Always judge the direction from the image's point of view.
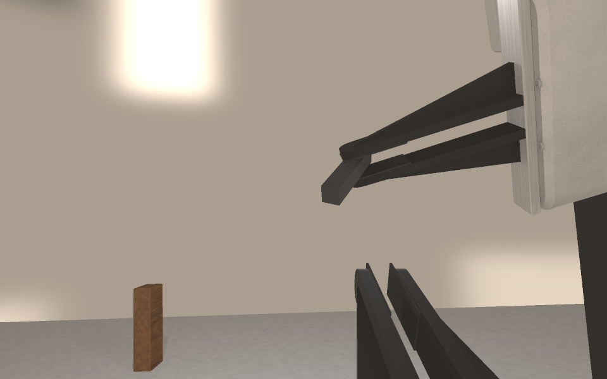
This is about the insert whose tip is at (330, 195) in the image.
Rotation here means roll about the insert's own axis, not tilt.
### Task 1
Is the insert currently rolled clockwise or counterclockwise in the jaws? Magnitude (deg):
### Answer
15 degrees clockwise
